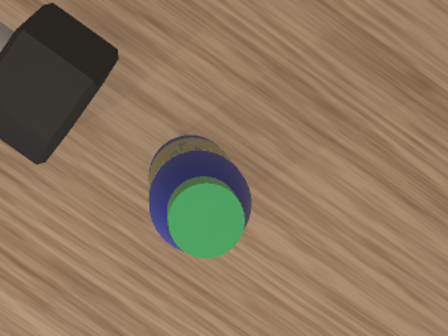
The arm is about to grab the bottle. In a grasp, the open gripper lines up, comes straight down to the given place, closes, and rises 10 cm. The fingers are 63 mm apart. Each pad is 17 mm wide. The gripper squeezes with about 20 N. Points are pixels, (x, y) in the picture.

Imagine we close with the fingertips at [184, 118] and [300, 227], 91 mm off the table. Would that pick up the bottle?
No.
